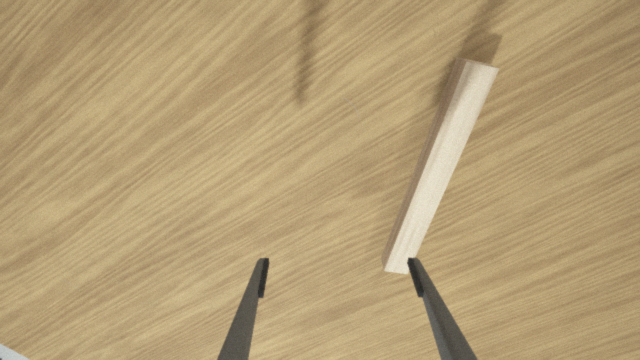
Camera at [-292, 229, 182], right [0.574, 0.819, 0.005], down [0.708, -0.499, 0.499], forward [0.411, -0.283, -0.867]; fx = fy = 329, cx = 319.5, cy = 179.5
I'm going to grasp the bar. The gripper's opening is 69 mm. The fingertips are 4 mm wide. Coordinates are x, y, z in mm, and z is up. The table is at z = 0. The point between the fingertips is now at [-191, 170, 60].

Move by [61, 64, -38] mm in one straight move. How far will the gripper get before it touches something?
All the way

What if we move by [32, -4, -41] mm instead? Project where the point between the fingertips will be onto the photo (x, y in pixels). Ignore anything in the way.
[356, 247]

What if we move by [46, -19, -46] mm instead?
[348, 265]
